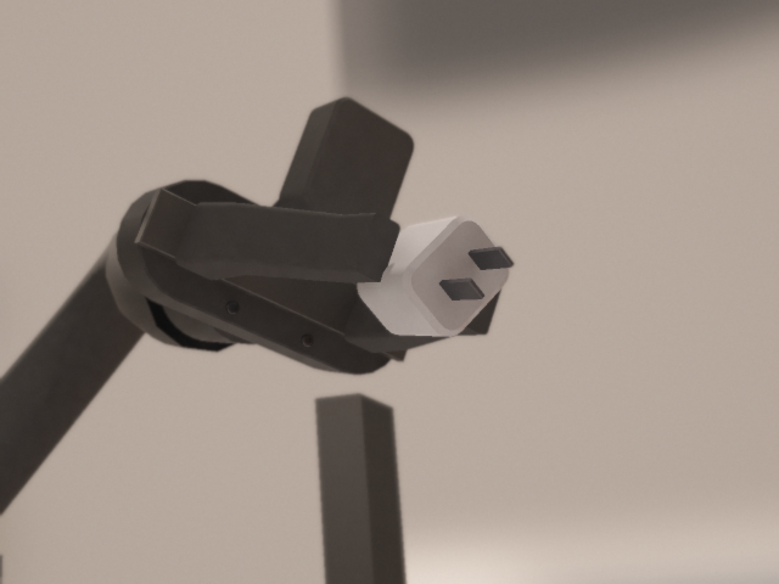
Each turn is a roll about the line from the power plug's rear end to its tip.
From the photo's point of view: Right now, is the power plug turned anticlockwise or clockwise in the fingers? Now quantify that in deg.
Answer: 25° clockwise

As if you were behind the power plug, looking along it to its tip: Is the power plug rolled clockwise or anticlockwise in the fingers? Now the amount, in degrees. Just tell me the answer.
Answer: 25° anticlockwise

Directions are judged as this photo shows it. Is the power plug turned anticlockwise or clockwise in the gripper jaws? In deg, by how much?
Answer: 25° clockwise

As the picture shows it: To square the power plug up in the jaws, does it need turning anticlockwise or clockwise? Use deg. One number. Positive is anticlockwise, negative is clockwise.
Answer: 25
